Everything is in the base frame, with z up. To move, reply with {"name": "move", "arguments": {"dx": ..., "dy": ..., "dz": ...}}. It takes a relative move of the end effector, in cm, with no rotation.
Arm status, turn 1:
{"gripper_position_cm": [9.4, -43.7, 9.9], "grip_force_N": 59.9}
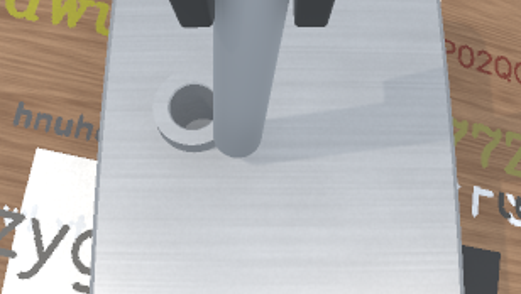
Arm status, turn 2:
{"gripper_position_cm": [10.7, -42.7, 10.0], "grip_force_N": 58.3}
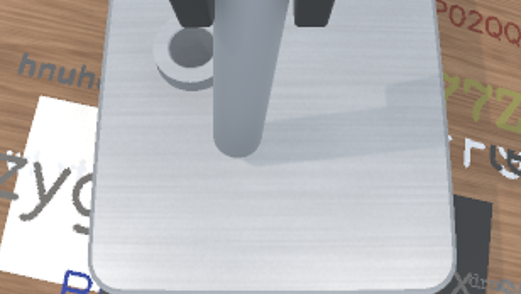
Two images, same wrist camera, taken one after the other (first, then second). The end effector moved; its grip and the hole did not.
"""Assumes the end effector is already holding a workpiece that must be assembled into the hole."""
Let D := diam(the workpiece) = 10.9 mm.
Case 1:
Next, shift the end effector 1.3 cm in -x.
{"name": "move", "arguments": {"dx": -1.3, "dy": 0.0, "dz": 0.0}}

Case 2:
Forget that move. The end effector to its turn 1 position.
{"name": "move", "arguments": {"dx": -1.3, "dy": -1.0, "dz": -0.1}}
